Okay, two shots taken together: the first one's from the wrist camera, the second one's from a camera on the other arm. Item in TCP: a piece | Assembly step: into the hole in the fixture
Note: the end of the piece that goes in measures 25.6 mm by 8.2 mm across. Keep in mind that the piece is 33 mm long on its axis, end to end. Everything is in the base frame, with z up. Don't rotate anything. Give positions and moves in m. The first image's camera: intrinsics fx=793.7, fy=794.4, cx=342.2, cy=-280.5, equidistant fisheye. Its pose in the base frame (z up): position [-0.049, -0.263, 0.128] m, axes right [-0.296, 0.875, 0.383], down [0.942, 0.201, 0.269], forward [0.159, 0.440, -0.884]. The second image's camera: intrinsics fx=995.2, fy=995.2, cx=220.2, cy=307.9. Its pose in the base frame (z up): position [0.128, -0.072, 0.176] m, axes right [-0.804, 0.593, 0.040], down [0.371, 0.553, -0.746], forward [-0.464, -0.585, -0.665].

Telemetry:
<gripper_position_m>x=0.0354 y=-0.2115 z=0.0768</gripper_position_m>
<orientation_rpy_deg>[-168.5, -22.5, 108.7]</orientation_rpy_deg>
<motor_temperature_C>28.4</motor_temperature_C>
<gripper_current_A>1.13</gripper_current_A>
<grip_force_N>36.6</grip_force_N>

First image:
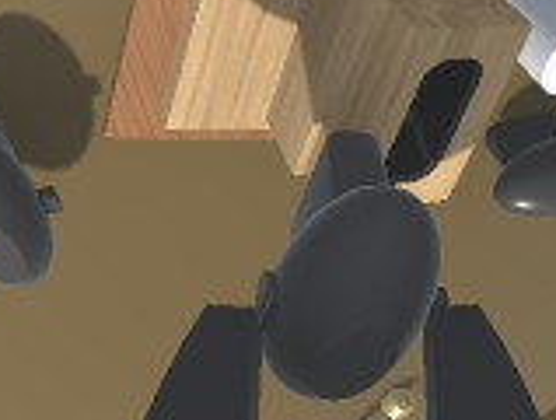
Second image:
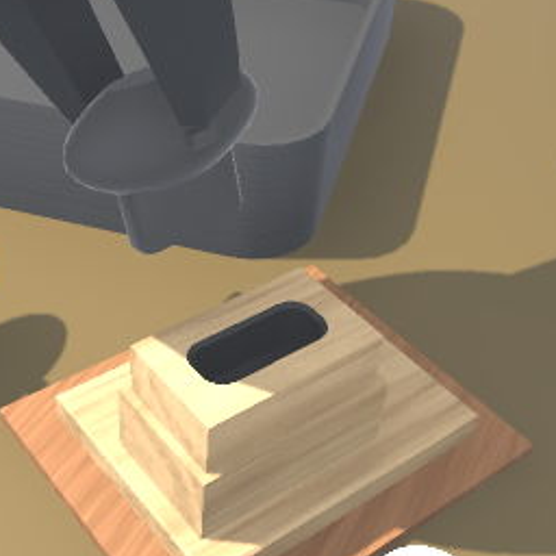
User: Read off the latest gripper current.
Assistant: 1.13 A
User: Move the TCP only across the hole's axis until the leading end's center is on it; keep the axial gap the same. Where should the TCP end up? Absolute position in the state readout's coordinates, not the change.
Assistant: x=0.0355 y=-0.1867 z=0.0768
